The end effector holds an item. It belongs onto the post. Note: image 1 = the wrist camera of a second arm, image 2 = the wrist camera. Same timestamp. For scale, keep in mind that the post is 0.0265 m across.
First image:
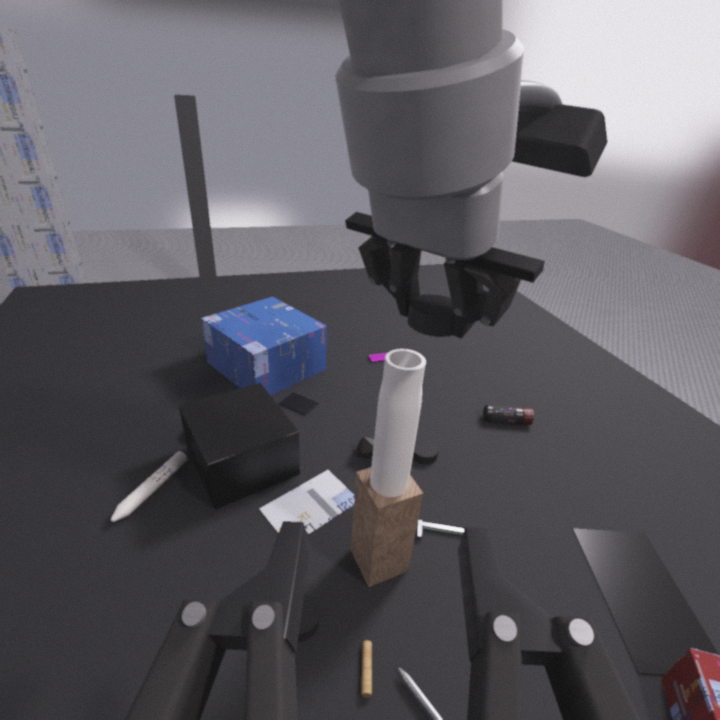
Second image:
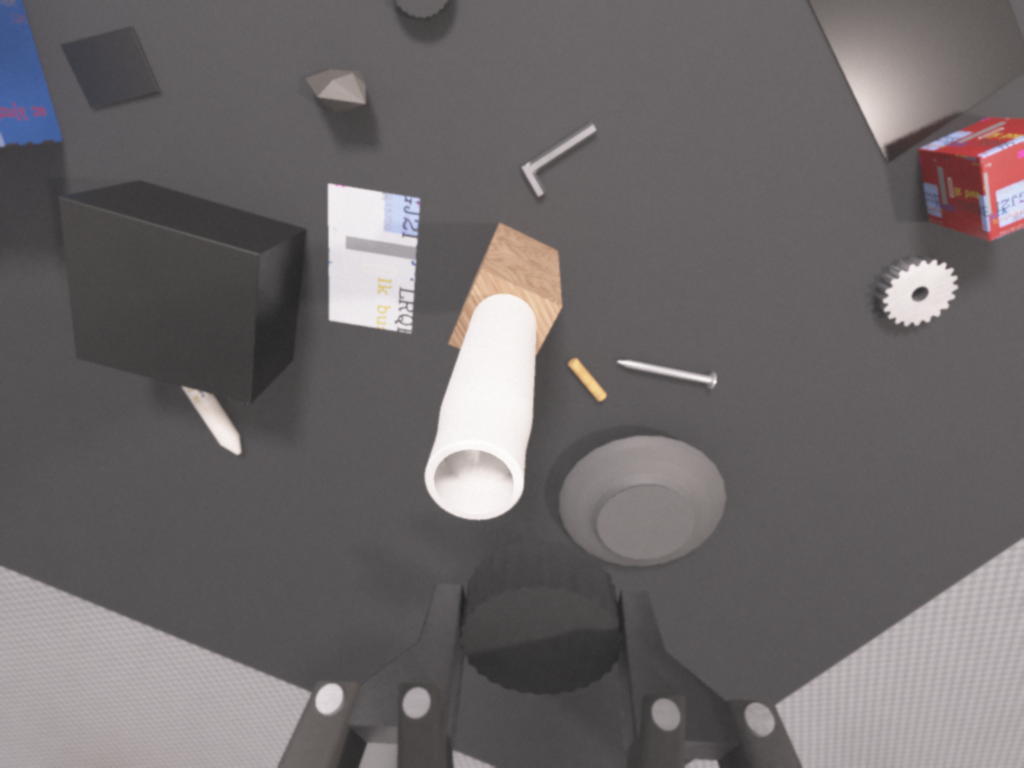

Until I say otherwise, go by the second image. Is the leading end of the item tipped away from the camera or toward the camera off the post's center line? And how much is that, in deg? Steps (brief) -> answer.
If it were straight, the item would be seen about 49° from end-on
It's seen about 49° from end-on
Its tail end leans 49 - 49 = 0°
So: 0°

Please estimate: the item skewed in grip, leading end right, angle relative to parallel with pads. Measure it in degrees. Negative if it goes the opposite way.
0

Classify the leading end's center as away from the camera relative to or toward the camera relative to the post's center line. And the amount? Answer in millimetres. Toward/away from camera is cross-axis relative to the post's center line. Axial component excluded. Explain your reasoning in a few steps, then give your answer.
The second image: leading end at (540, 595), post at (473, 482)
The first image: leading end at (434, 323), post at (405, 359)
Let g be the gap along the axis, d the offset away from the second image's camera, and s the offset to the right in the second image
s ≈ 18.6 mm
In the second image it looks 20.8 mm out along the axis: 0.62 g + 0.78 d - 0.08 s = 20.8
In the first image it looks 22.5 mm out along the axis: 0.86 g - 0.41 d - 0.31 s = 22.5
Solving: g = 33.7 mm, d = 1.8 mm
So: 1.8 mm away
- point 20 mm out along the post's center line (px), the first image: (408, 332)
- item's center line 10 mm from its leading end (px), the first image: (436, 308)
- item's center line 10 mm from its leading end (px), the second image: (540, 636)
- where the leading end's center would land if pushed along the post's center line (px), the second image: (542, 494)
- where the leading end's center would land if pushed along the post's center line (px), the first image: (426, 372)

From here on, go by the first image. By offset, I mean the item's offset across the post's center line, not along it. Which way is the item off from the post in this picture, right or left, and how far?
Right, 14.3 mm

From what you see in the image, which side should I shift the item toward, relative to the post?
The left
